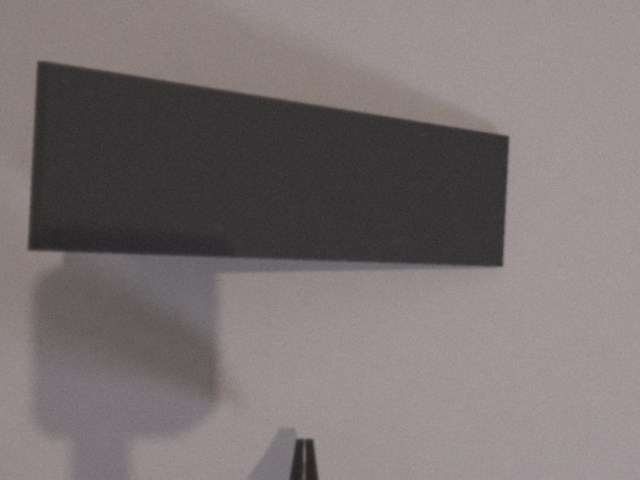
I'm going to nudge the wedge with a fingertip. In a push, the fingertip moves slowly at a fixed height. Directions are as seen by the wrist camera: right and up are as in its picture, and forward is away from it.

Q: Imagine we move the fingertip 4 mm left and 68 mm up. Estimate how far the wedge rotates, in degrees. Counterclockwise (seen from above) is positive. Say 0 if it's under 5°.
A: 21
